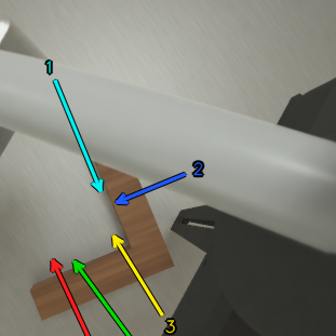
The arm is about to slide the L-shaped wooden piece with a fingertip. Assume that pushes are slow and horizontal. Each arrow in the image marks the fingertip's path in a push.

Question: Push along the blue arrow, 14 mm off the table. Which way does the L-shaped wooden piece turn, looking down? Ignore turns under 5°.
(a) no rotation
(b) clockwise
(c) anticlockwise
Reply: c
